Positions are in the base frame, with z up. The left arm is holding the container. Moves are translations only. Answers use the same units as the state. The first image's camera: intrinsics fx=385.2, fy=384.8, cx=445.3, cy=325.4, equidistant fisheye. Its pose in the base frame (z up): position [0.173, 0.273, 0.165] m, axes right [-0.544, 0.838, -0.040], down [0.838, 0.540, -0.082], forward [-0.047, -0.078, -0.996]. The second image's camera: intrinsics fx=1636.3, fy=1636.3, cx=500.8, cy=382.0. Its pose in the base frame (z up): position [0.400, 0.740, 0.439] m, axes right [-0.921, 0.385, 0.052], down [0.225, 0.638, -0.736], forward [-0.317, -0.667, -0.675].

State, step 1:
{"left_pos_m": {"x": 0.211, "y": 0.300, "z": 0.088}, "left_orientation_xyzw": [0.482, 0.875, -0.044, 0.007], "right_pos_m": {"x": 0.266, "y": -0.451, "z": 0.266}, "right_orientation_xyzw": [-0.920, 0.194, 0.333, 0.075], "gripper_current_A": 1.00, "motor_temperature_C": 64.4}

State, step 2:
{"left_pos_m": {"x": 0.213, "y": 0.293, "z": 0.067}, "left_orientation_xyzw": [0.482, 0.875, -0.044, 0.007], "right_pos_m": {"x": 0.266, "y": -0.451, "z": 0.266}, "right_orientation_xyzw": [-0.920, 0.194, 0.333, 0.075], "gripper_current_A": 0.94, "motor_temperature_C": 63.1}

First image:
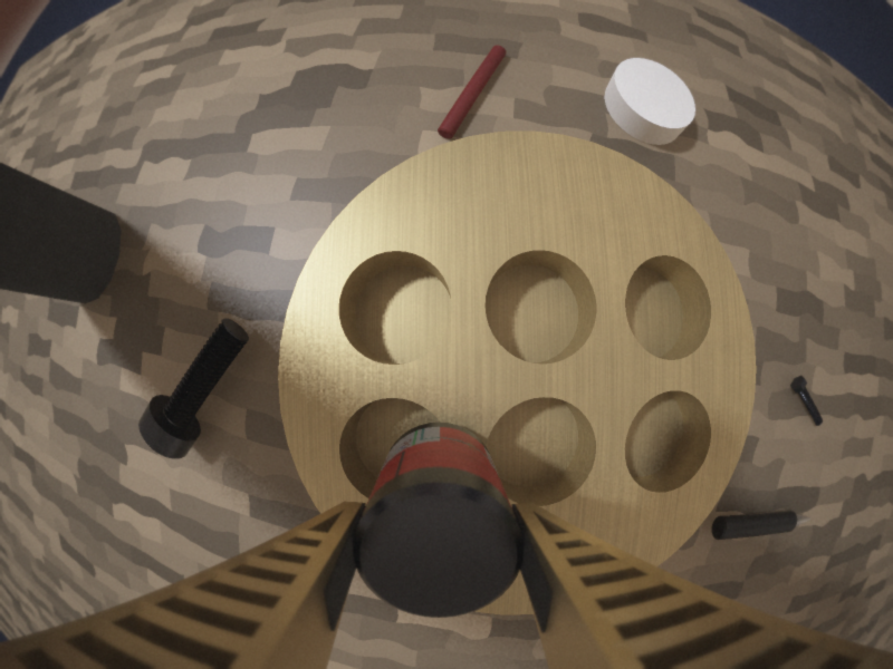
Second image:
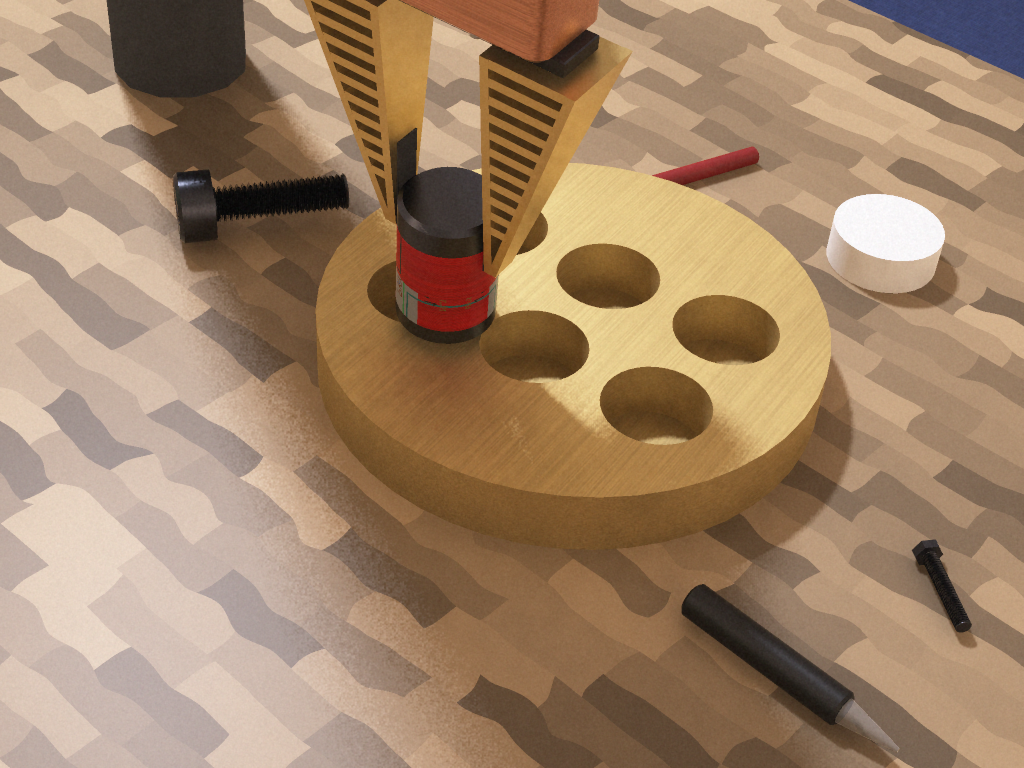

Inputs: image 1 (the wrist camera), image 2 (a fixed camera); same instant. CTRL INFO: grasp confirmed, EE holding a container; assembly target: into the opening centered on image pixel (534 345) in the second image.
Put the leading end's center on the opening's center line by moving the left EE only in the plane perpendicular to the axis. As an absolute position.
{"x": 0.187, "y": 0.321, "z": 0.067}
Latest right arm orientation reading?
[-0.920, 0.194, 0.333, 0.075]
